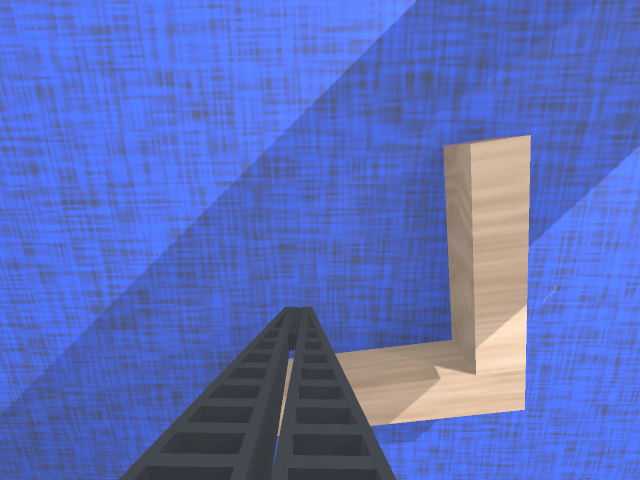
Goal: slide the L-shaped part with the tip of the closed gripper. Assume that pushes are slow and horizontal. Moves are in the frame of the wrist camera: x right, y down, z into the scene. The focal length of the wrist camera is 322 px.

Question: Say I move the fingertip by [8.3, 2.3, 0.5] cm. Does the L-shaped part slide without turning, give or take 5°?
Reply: Yes.

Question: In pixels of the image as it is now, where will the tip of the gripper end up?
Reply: [501, 367]

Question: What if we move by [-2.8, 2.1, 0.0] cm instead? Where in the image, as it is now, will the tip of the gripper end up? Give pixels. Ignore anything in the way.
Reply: [229, 368]

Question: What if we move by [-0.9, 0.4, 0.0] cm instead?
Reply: [277, 325]

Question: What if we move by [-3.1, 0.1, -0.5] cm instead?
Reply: [216, 320]

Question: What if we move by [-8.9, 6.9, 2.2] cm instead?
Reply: [110, 452]
